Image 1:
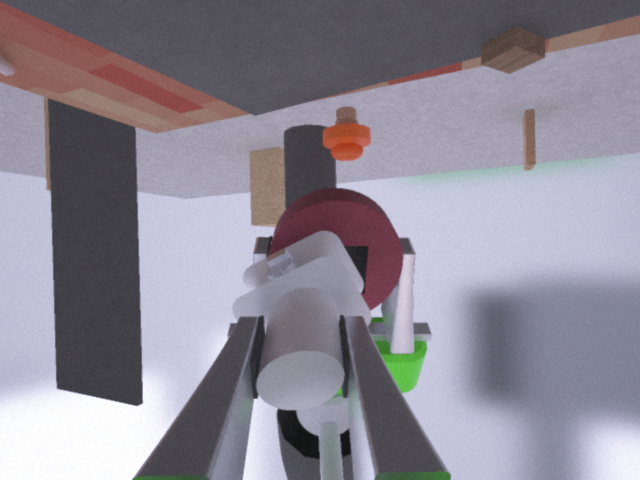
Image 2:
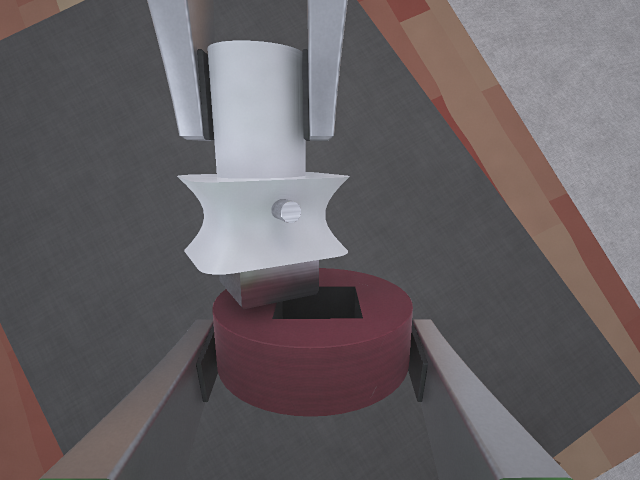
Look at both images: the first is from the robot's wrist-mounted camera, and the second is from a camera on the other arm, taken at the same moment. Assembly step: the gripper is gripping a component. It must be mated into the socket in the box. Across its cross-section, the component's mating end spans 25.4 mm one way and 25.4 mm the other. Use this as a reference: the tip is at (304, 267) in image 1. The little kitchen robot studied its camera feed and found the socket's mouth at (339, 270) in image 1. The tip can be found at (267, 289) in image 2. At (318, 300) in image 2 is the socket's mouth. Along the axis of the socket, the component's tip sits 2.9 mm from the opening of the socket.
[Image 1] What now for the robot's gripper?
Roll the component 29° clockwise, as seen from its tail end. Move the component 16.8 mm to the right and 4.3 mm further from the camera. Then guide it straight in.
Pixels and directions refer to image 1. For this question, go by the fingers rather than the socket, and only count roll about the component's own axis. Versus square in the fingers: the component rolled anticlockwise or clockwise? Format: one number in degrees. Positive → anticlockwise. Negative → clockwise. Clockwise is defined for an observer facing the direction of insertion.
29
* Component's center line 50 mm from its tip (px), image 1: (301, 335)
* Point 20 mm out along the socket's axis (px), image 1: (342, 292)
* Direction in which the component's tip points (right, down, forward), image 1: [-0.03, -0.43, 0.90]
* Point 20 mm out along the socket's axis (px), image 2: (317, 241)
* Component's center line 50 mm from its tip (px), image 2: (260, 133)
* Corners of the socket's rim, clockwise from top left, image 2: (281, 286), (355, 286), (363, 318), (272, 318)
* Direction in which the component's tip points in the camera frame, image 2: [0.00, 0.97, 0.26]
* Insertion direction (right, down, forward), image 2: [0.00, 0.97, 0.26]
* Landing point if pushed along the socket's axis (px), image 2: (267, 297)
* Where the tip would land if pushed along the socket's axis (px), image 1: (304, 264)
